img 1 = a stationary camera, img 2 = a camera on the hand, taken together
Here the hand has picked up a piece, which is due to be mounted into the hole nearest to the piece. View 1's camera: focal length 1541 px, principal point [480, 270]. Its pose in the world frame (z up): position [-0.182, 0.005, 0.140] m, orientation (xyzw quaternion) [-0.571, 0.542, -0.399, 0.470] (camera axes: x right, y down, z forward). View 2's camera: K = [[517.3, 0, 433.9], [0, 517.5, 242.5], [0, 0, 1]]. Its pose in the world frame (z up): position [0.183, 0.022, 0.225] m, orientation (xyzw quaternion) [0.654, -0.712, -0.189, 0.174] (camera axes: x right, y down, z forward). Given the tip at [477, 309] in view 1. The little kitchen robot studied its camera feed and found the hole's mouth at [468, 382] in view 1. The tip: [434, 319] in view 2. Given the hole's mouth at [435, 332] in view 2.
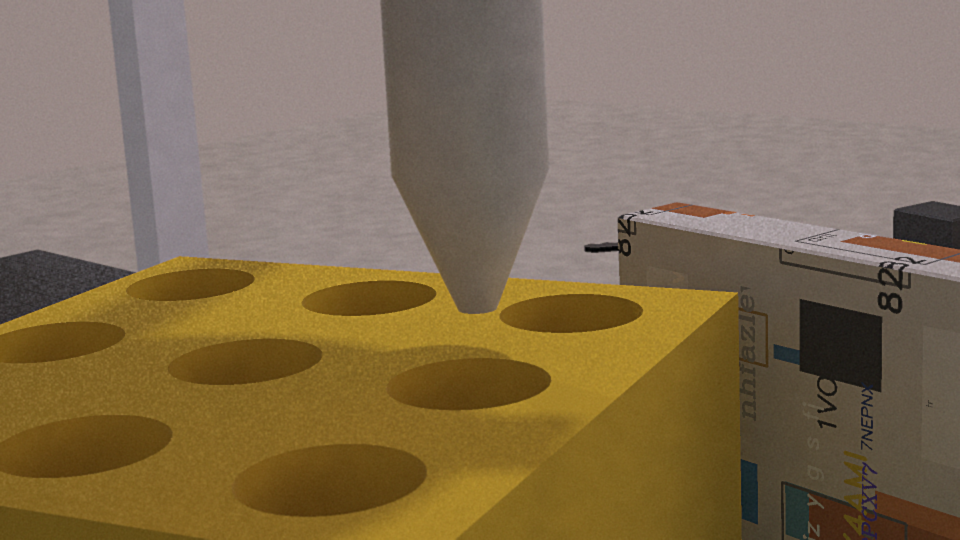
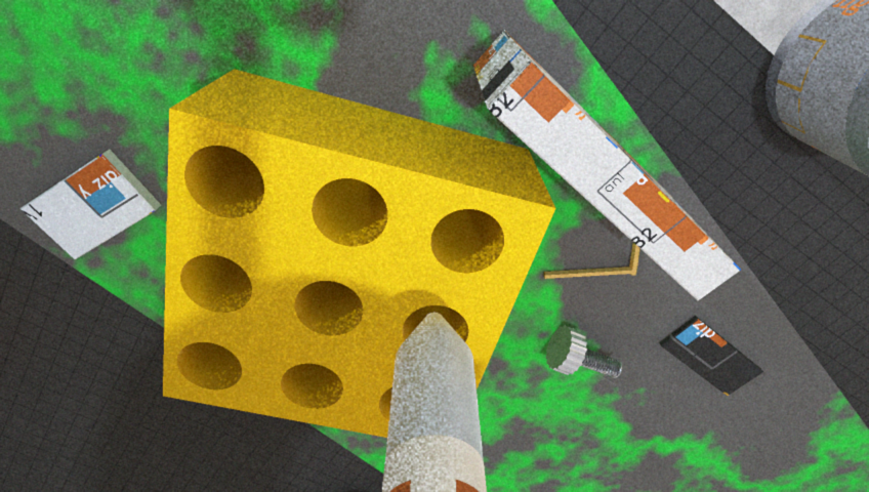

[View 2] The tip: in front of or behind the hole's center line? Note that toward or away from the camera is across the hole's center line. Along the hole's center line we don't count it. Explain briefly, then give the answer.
View 2: tip at [434, 319], hole at [435, 332]
View 1: tip at [477, 309], hole at [468, 382]
Let g be the gap along the axis, d the offset away from view 2's camera, and s the offset to the right in view 2
s ≈ -0.5 mm
In view 2 it looks -4.6 mm out along the axis: 0.64 g + 0.77 d = -4.6
In view 1 it looks 12.1 mm out along the axis: 0.95 g - 0.3 d - 0.06 s = 12.1
Solving: g = 8.6 mm, d = -13.1 mm
Final answer: In front
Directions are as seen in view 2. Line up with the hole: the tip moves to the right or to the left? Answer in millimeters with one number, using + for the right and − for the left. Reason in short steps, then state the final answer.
Tip at [434, 319], hole at [435, 332]
Gap along the axis ≈ 8.6 mm
Pushed straight in, it lands at [434, 305]
Its miss has a component of 1.2 px to the left
Scale that way ≈ 2.56 px/mm
Offset = 1.2 / 2.56 = 0.5 mm
Final answer: 0.5
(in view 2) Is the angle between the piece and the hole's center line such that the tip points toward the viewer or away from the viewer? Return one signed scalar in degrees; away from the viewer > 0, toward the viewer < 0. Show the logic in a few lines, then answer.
Tip at [434, 319]
50 mm back along its center line: [434, 425]
If it were straight, that would be at [434, 428]
The difference has a component of 2.7 px toward the viewer
At about 2.42 px/mm, that's 2.7 / 2.42 = 1.1 mm
Its back end leans asin(1.1 / 50) = 1° that way, so its tip points away from the viewer
Final answer: 1
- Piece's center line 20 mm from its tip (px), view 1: [471, 190]
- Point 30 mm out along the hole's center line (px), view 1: [457, 198]
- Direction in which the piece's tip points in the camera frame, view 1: [0.05, 0.97, 0.22]
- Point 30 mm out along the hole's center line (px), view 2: [435, 388]
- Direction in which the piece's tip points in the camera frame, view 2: [0.00, -0.48, 0.88]
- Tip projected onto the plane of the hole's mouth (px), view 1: [480, 358]
